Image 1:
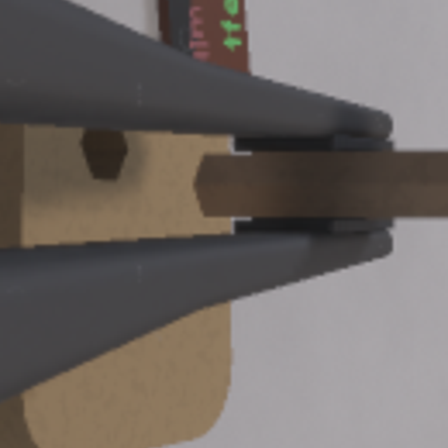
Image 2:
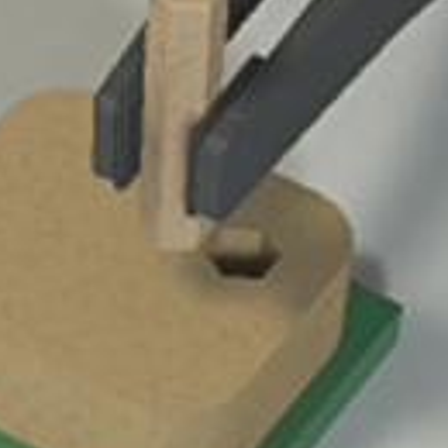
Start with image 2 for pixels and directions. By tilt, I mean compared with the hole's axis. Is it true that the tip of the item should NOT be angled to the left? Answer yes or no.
no
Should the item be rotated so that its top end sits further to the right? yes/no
yes
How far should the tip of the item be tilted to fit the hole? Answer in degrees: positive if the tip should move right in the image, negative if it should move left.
-2°
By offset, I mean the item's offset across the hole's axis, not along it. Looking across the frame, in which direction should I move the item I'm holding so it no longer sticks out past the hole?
To the right.
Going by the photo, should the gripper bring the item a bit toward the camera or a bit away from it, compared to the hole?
A bit away from the camera, 6.2 mm.
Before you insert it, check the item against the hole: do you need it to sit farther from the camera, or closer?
Farther
